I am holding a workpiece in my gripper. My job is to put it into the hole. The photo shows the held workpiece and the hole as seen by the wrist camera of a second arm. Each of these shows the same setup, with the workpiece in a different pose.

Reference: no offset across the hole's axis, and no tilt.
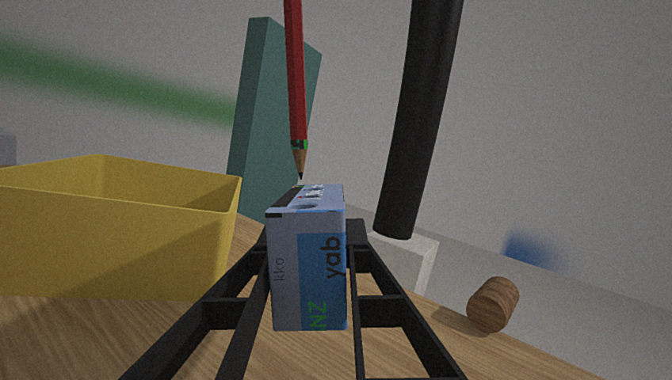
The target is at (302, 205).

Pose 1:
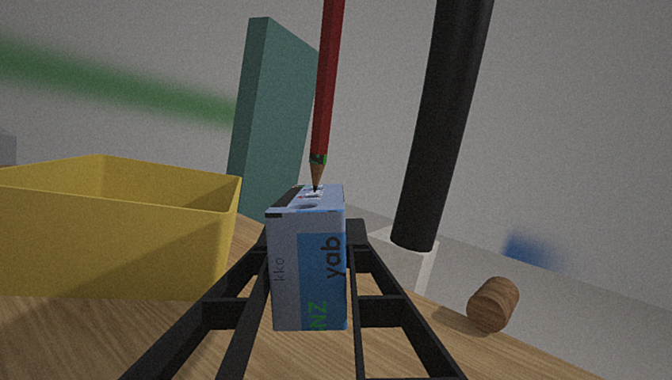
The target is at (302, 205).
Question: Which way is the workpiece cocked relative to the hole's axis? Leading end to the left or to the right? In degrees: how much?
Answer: left, 7 deg

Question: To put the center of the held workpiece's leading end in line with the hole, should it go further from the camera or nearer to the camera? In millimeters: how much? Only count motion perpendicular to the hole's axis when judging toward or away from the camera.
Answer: further, 7 mm

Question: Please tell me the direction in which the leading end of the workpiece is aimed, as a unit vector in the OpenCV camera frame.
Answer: [-0.13, 0.92, 0.38]

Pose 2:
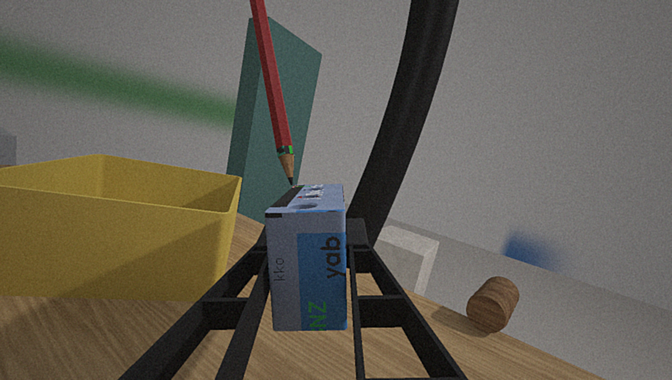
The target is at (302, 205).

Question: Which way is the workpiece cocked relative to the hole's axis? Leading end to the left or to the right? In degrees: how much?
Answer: right, 8 deg

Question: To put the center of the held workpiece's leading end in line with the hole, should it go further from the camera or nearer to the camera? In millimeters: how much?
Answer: further, 2 mm

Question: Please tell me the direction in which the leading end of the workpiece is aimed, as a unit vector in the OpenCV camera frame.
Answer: [0.21, 0.95, -0.23]

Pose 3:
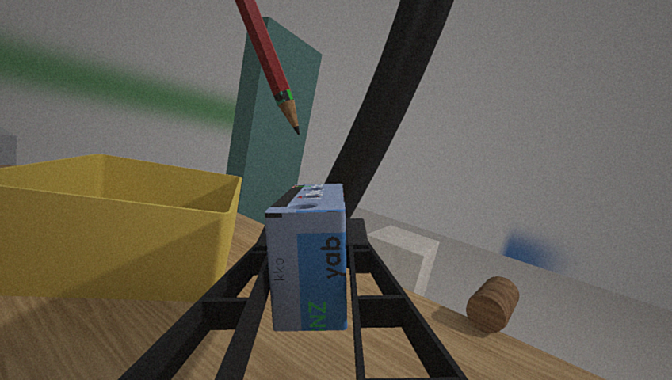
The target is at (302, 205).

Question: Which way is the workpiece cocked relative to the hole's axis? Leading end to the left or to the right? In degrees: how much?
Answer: right, 19 deg

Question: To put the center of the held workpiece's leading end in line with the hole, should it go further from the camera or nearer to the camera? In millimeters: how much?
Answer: further, 5 mm

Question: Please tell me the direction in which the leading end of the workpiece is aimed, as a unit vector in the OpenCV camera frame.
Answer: [0.36, 0.92, 0.13]

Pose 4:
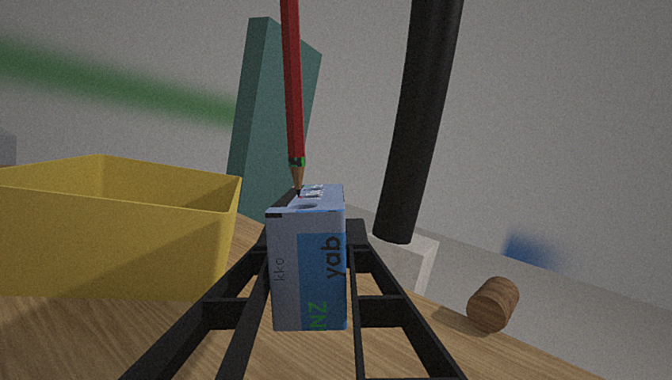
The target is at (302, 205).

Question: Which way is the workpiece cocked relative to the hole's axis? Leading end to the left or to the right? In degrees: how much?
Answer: 0 deg

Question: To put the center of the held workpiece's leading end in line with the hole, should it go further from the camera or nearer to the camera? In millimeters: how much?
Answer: further, 1 mm

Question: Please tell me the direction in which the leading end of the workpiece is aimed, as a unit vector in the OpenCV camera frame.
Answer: [0.02, 0.98, 0.18]

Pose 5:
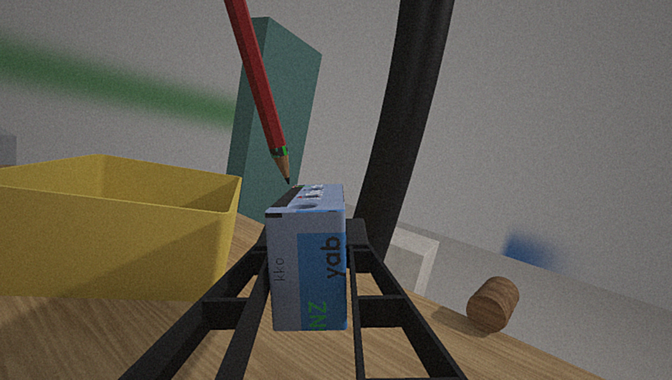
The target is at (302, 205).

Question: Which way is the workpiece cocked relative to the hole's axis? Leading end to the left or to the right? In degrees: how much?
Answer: right, 12 deg

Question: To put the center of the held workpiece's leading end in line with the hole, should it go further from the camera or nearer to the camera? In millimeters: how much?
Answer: nearer, 2 mm

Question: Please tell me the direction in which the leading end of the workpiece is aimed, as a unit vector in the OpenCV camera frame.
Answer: [0.22, 0.92, 0.33]

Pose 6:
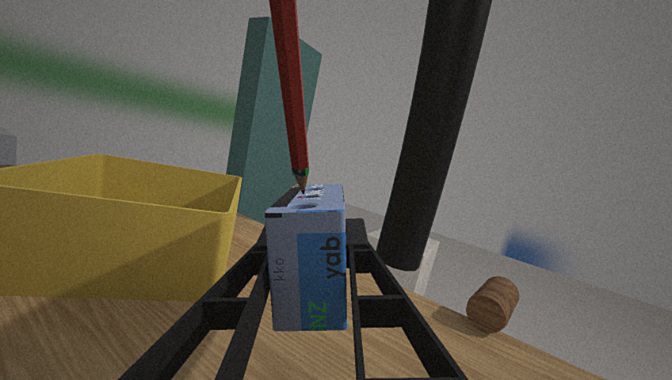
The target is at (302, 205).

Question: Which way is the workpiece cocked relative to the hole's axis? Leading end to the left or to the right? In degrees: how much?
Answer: right, 3 deg

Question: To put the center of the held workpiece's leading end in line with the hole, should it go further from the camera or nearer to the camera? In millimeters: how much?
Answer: nearer, 5 mm

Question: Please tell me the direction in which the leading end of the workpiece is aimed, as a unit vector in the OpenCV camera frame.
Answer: [-0.01, 0.71, 0.70]

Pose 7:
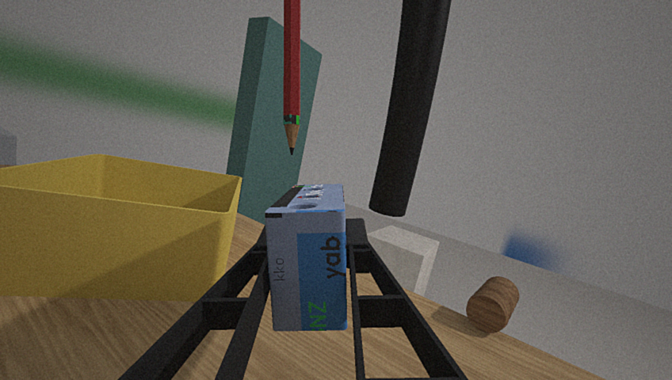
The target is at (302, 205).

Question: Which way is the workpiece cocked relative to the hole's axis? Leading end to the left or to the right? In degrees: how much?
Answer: left, 3 deg

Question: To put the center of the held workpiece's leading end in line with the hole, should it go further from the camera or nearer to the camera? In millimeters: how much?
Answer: nearer, 5 mm

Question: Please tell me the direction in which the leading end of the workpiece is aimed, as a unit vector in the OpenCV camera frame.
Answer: [-0.01, 1.00, 0.05]
